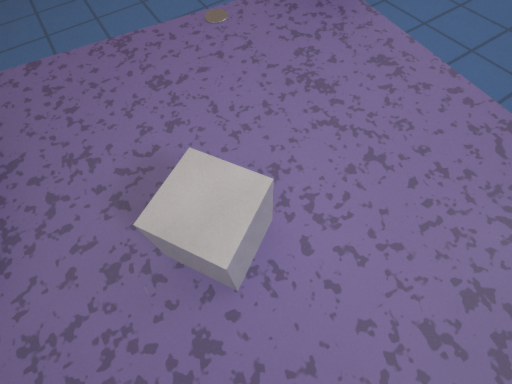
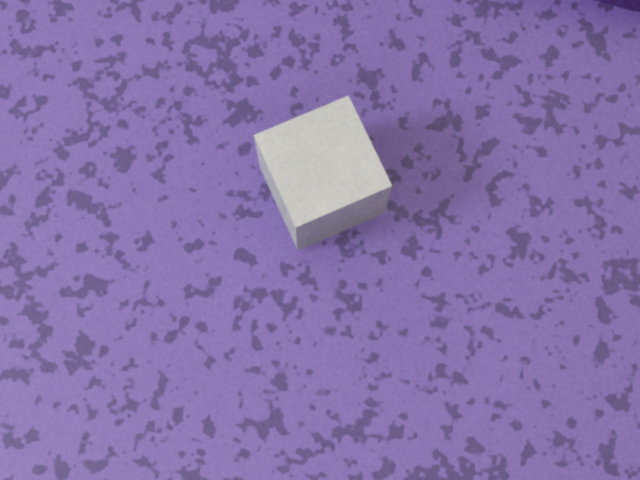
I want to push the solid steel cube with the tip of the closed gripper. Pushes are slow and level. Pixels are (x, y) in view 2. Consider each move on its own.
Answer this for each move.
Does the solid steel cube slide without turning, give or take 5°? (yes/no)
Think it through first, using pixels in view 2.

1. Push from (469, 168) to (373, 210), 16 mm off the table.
Center of mass: (322, 176)
Looking along the push, its line passes 25 mm left of the center of mass.
Pushing on the left turns it clockwise.
Answer: no

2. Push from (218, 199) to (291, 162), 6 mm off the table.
Center of mass: (322, 176)
Looking along the push, its line passes 20 mm left of the center of mass.
Pushing on the left turns it clockwise.
Answer: no
